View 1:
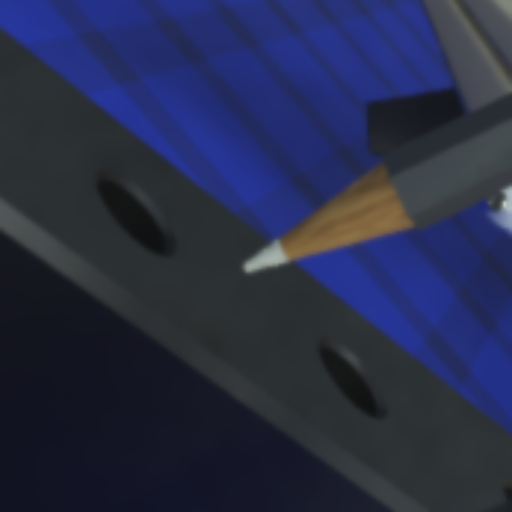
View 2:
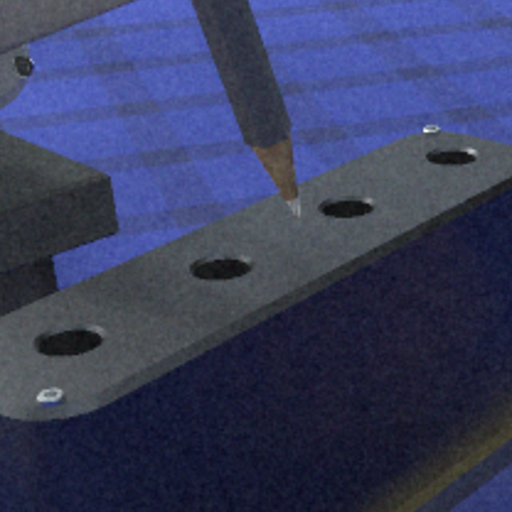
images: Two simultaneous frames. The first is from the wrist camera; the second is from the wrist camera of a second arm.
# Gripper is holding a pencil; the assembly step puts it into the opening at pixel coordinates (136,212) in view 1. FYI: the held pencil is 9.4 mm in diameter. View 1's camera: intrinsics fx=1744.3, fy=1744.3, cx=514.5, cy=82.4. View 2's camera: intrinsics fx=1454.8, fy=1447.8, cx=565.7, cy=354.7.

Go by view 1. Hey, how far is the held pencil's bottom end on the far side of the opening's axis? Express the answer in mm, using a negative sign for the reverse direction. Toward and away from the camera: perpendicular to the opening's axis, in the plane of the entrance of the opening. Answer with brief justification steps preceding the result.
View 1: leading end at (245, 268), opening at (136, 212)
View 2: leading end at (298, 215), opening at (347, 206)
Let g be the gap along the axis, d the offset away from view 1's camera, and s the offset downward in view 1
s ≈ 12.2 mm
In view 1 it looks 4.7 mm out along the axis: 0.93 g + 0.35 d - 0.01 s = 4.7
In view 2 it looks -1.3 mm out along the axis: 0.92 g - 0.36 d - 0.12 s = -1.3
Solving: g = 2.7 mm, d = 6.5 mm
Answer: 6.5
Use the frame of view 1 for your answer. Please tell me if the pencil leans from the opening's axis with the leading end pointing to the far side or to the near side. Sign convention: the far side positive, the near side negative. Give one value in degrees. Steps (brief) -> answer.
If it were straight, the pencil would be seen about 71° from end-on
It's seen about 79° from end-on
Its tail end leans 79 - 71 = 8° to the far side, so its leading end points to the near side
Answer: -8
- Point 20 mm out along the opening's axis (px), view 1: (274, 92)
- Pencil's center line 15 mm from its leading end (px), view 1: (368, 209)
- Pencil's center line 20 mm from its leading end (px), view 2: (267, 130)
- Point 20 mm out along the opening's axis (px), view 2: (340, 111)
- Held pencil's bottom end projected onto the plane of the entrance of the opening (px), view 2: (299, 228)
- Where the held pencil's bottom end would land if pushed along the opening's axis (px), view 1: (227, 283)
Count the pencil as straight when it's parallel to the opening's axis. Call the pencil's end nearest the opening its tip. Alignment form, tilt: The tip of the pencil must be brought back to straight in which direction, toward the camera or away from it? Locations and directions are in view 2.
The tip must be brought back 12° toward the camera.
